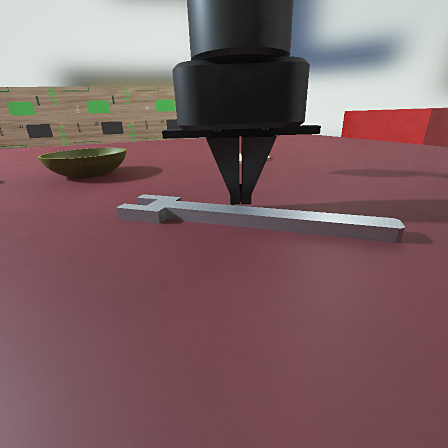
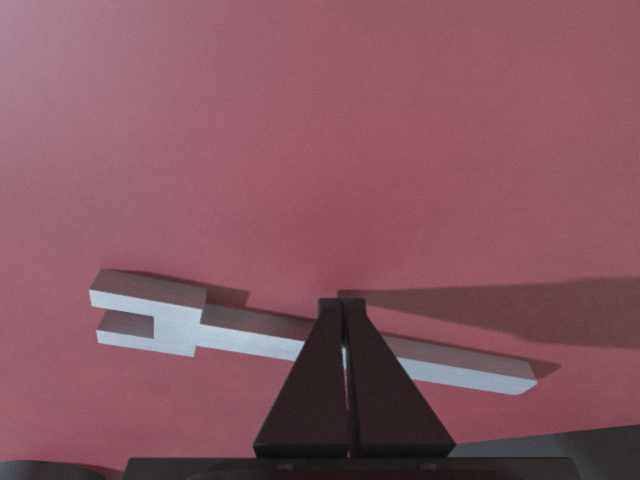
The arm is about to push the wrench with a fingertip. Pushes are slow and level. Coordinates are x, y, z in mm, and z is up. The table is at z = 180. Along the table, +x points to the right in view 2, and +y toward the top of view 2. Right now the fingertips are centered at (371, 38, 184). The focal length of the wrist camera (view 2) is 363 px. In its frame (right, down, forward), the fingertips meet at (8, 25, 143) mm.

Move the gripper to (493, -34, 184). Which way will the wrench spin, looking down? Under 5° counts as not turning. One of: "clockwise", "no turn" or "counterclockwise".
no turn

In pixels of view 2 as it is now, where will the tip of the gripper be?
(564, 385)
